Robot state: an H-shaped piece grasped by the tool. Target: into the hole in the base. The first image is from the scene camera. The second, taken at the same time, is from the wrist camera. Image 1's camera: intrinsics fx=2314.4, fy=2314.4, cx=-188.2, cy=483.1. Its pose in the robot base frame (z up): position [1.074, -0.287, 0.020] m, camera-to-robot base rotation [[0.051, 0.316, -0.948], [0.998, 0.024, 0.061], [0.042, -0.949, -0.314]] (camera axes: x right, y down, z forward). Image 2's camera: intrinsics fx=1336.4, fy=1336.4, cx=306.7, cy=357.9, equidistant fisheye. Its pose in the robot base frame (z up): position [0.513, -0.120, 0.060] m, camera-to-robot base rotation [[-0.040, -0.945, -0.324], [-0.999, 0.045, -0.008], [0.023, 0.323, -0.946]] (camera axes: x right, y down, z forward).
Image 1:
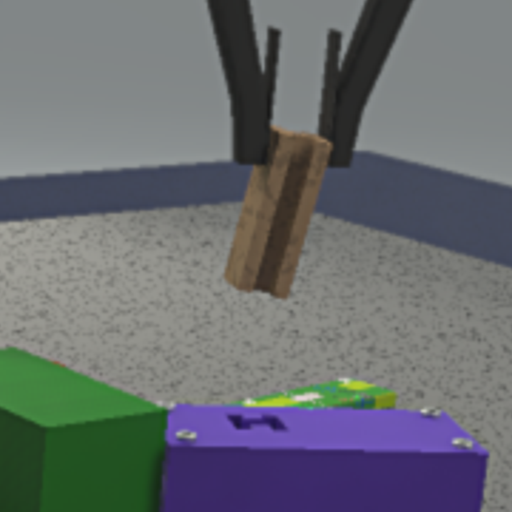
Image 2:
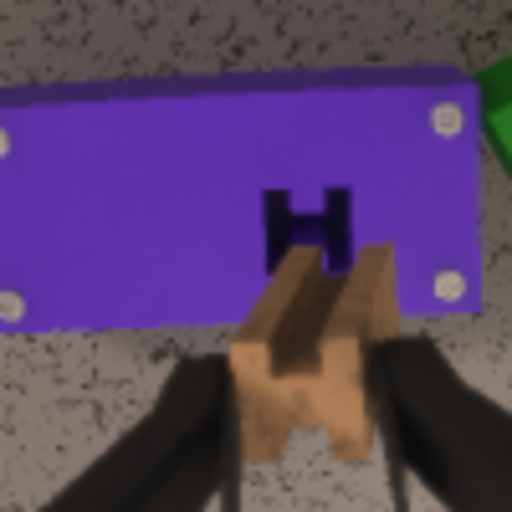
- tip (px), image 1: x=254, y=288
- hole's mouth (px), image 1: x=257, y=422
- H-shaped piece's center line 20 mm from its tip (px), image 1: x=274, y=218
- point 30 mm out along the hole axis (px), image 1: x=268, y=318
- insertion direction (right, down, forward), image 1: [-0.04, 0.95, 0.31]
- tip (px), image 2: x=346, y=293
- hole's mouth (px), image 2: x=308, y=231
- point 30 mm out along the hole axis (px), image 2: x=313, y=277
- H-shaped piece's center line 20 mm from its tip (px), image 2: x=327, y=336
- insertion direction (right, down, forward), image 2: [-0.02, -0.32, 0.95]
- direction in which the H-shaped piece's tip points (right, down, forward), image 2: [0.15, -0.33, 0.93]
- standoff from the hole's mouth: 38 mm
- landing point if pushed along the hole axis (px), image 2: x=335, y=231
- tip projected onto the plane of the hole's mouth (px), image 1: x=240, y=421
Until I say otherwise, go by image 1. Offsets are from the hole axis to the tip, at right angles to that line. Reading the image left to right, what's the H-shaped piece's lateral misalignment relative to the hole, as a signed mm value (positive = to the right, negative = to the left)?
-5 mm
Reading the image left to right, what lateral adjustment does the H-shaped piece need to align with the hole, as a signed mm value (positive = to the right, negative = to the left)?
+5 mm
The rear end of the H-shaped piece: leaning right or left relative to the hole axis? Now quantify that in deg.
right, 10°
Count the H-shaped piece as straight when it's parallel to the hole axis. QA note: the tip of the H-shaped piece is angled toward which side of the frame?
Left
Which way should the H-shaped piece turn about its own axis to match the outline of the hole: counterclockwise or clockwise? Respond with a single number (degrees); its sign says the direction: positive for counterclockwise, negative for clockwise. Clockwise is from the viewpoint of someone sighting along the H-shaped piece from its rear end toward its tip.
-3
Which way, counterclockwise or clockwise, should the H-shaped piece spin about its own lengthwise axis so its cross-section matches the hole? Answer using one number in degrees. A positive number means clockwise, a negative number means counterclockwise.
3
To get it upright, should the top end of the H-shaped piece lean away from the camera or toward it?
toward
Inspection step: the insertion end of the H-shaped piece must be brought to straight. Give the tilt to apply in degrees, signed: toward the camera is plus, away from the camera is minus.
-3°
